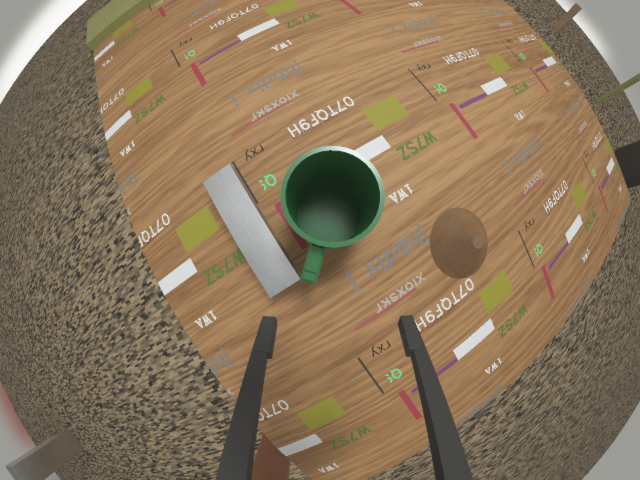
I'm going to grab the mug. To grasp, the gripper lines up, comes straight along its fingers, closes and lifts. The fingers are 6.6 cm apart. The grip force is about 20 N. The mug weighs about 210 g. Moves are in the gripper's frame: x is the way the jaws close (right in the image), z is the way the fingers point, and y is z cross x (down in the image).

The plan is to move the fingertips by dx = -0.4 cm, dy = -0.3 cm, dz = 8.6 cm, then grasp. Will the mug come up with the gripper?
Yes.

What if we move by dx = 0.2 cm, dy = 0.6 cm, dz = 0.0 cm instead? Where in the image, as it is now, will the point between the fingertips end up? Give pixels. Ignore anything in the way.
(341, 329)

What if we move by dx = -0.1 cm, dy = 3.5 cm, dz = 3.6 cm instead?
(333, 315)

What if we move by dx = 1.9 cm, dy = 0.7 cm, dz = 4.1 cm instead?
(362, 281)

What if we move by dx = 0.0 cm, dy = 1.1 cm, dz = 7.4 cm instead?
(333, 257)

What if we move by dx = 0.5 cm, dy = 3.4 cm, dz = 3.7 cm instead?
(340, 313)

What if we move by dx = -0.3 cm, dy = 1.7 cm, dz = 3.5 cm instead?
(331, 297)

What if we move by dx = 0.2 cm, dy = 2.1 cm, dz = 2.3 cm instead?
(338, 315)

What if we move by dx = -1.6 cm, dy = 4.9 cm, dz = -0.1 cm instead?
(311, 367)
